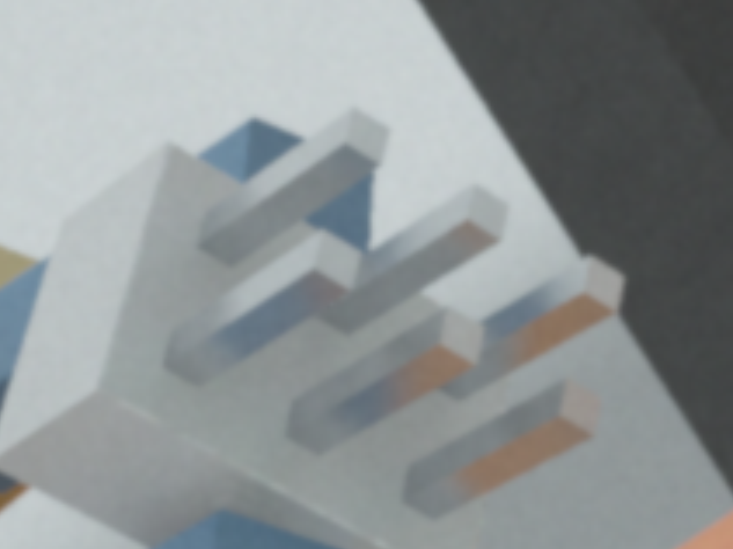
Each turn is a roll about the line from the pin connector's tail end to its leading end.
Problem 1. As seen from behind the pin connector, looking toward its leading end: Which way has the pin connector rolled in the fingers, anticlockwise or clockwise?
anticlockwise
